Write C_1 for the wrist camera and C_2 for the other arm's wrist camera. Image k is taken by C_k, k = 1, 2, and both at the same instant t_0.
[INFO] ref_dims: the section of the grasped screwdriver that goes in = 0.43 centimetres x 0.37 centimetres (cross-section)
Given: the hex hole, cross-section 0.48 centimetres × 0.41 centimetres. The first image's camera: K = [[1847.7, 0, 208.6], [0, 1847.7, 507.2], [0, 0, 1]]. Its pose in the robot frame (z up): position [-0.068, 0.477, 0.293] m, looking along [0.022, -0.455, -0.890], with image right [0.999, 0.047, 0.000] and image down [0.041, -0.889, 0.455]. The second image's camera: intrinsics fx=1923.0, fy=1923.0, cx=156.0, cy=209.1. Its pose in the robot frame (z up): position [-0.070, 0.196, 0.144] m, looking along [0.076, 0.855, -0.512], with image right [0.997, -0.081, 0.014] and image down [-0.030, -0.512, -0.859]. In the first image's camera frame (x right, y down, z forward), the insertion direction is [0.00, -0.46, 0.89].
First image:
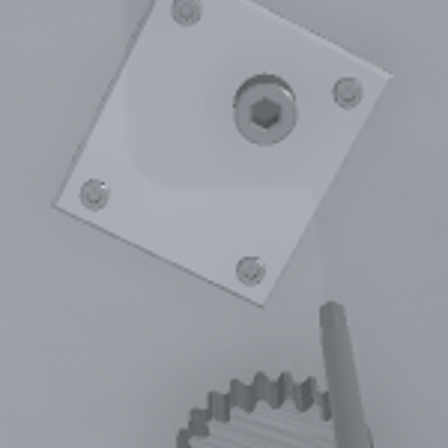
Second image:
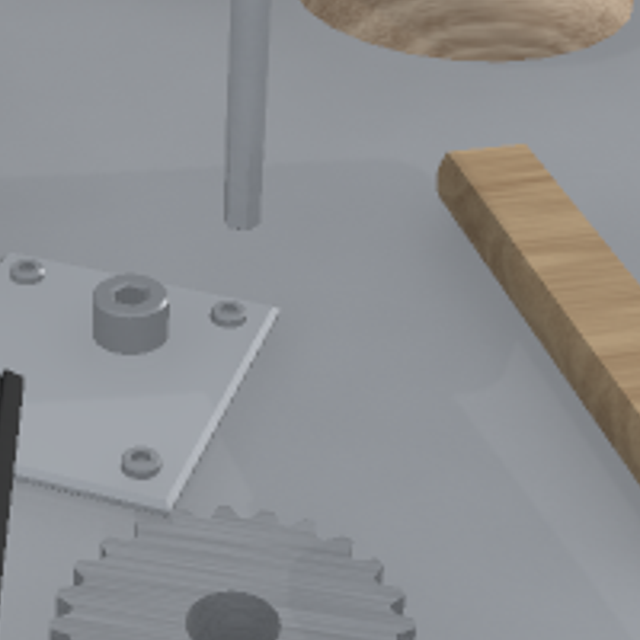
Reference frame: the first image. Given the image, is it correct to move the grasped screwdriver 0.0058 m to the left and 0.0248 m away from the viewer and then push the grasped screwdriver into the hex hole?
No. That move goes the wrong way. Move the grasped screwdriver 0.0058 m to the left and 0.0248 m toward the viewer. Then guide it straight in.

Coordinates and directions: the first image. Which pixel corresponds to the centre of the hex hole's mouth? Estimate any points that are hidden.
[265, 115]

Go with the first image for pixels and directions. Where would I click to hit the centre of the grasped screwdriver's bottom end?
[331, 312]

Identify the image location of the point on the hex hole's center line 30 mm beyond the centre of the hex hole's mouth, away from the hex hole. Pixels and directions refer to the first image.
[271, 171]

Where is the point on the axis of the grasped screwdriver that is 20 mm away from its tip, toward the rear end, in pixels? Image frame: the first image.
[339, 365]

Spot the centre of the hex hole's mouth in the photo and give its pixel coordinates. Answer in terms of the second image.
[130, 293]

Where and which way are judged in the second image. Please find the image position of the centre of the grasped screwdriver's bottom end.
[241, 222]

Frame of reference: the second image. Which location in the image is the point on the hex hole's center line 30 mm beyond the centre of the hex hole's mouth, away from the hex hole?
[132, 84]

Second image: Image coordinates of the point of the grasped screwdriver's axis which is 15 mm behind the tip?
[246, 103]

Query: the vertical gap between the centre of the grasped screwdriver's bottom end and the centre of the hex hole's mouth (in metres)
0.0242

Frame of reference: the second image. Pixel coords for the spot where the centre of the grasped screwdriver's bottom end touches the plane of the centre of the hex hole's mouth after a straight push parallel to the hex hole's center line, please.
[234, 397]

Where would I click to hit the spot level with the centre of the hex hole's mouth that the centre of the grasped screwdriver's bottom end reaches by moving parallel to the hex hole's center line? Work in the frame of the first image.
[322, 258]
